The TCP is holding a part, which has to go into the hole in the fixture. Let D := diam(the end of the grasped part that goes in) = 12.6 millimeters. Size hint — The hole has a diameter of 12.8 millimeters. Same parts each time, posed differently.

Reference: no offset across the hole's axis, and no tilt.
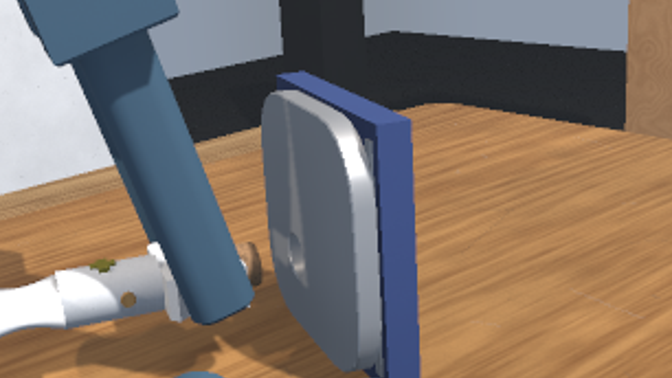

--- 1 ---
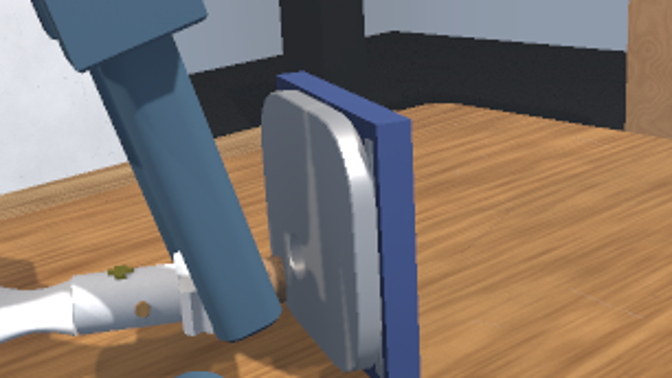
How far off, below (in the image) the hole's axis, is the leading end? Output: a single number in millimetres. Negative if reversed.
5
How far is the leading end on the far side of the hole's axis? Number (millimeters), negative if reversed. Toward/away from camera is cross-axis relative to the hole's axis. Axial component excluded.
-13
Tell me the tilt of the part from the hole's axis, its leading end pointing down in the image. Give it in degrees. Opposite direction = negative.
4
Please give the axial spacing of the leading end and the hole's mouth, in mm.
9

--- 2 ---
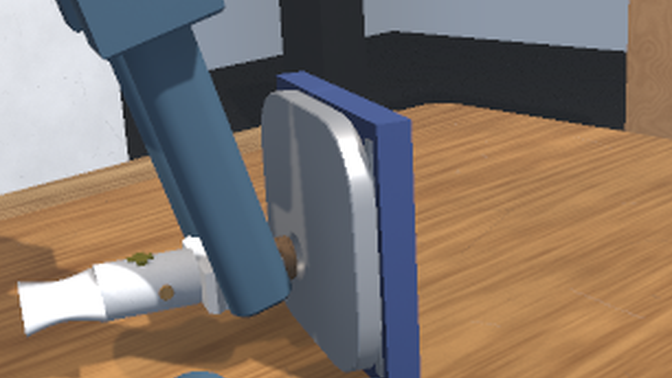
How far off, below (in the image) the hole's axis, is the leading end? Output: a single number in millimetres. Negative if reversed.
0
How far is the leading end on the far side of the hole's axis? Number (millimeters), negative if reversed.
0
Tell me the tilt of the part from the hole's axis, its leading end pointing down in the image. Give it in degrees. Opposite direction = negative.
0
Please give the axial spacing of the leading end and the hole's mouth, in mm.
2
